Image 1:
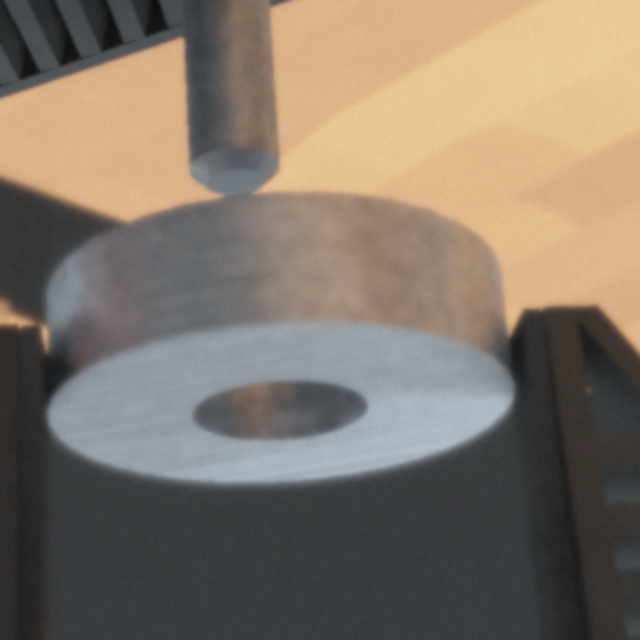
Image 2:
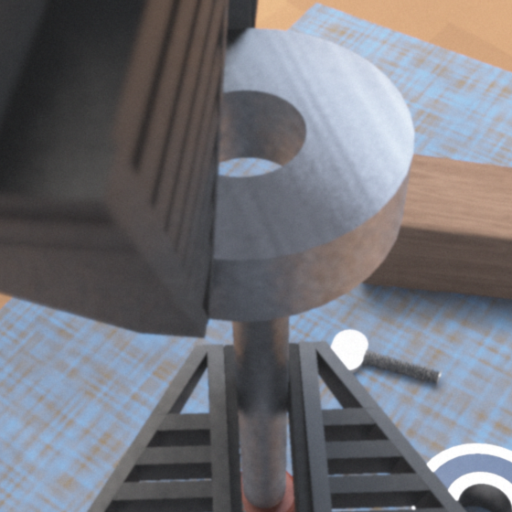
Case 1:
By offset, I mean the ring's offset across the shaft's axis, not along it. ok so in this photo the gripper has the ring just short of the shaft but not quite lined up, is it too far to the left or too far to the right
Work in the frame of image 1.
too far to the right
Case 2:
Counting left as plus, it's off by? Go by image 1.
-2.3 mm
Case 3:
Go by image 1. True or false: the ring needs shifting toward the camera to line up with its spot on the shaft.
False
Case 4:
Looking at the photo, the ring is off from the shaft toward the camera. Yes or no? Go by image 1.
Yes
